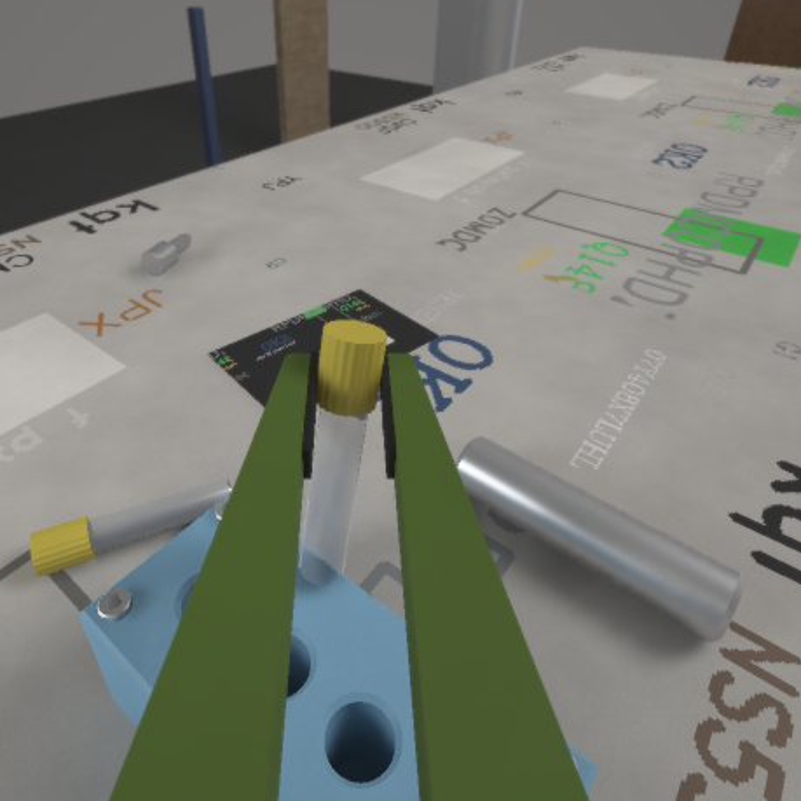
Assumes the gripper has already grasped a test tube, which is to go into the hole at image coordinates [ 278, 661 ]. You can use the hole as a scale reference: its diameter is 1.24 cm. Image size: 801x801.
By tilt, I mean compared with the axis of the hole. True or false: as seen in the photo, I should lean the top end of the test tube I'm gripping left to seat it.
True

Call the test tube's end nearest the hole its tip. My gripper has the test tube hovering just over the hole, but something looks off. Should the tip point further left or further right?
Further right.

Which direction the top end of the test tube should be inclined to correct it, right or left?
It should be inclined to the left.

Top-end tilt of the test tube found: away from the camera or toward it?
The top end is tilted 12° away from the camera.

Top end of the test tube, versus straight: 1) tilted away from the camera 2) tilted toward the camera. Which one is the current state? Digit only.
1

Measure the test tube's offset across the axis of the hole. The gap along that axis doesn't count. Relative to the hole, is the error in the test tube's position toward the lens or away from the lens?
Away from the lens

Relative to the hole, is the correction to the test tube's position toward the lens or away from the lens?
Toward the lens

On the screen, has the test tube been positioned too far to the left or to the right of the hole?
It has been positioned too far to the right.

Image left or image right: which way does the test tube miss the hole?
Image right
